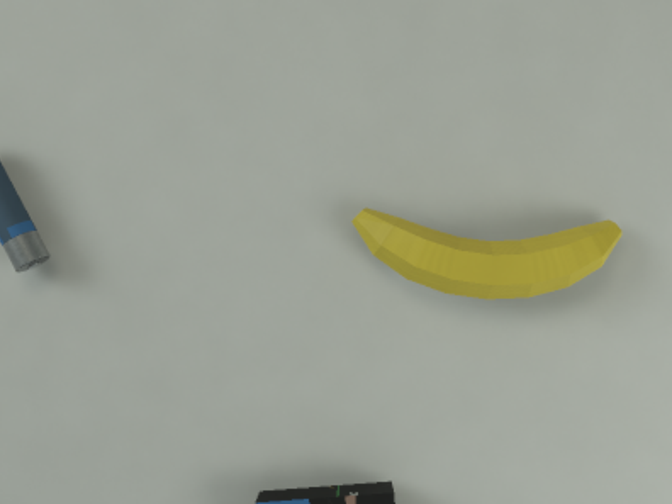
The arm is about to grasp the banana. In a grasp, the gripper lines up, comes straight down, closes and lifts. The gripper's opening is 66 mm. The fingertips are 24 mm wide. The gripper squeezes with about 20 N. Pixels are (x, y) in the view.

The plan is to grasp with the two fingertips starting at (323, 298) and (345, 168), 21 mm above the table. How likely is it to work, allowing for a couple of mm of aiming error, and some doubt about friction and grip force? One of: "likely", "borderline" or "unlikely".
unlikely
